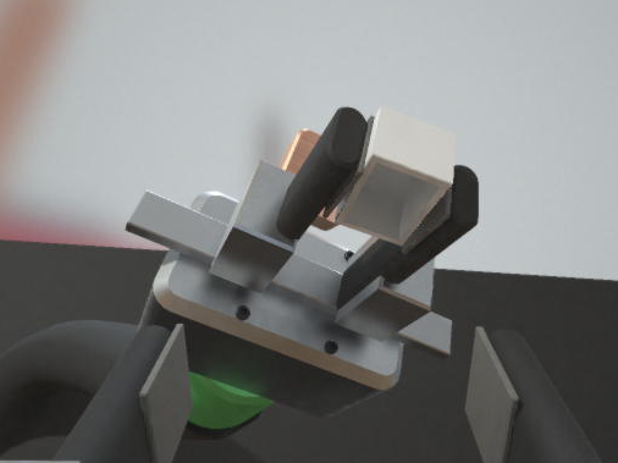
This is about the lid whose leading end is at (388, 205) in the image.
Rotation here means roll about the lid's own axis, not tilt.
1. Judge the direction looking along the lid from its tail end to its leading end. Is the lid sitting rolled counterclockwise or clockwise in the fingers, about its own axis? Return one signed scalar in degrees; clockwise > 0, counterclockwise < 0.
8
